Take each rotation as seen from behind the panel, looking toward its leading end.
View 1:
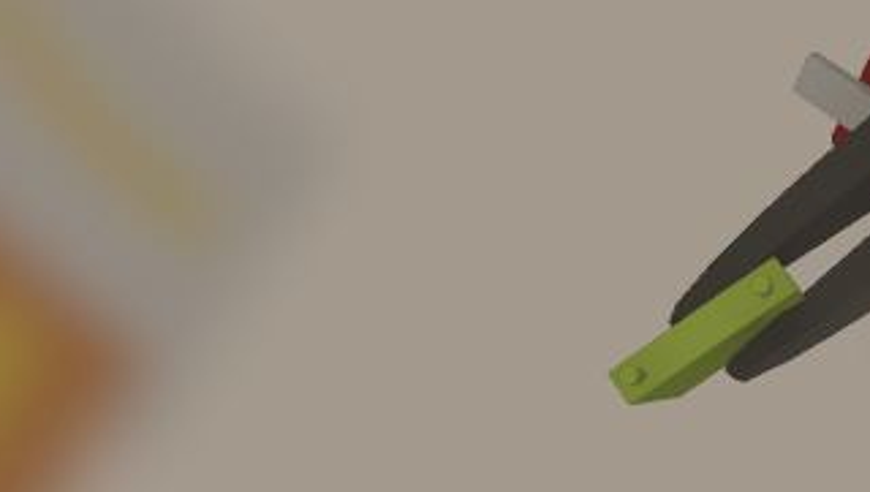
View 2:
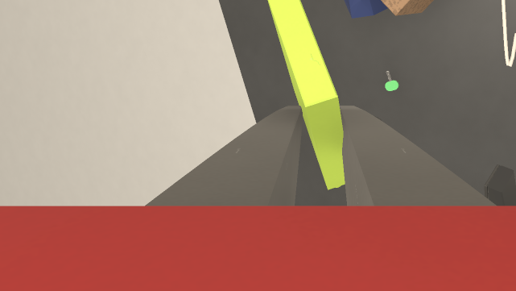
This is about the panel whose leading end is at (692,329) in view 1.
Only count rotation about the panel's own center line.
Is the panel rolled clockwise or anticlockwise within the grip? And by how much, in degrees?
anticlockwise, 17°
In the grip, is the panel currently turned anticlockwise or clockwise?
anticlockwise
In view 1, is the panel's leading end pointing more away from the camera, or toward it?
toward
